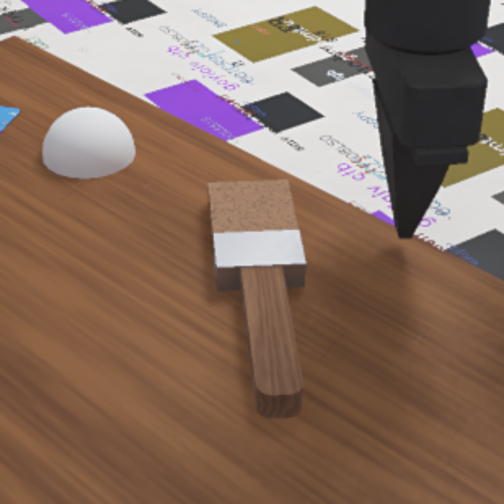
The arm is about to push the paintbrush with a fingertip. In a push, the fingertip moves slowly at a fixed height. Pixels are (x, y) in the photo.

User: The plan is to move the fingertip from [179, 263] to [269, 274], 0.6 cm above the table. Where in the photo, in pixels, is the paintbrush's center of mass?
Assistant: [260, 270]

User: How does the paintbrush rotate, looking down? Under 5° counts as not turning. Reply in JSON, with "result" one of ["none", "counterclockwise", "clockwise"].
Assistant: {"result": "none"}
